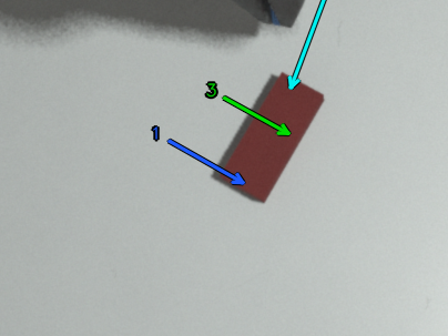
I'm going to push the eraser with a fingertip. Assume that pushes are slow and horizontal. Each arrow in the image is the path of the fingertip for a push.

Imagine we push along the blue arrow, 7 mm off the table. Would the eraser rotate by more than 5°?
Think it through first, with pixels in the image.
The push goes from (169, 141) to (242, 182).
In the image, it goes mostly right.
The center of mass is at (273, 137).
The push's line passes below the center of mass.
Pushing right, below the center of mass, turns it counterclockwise.
Answer: Yes.
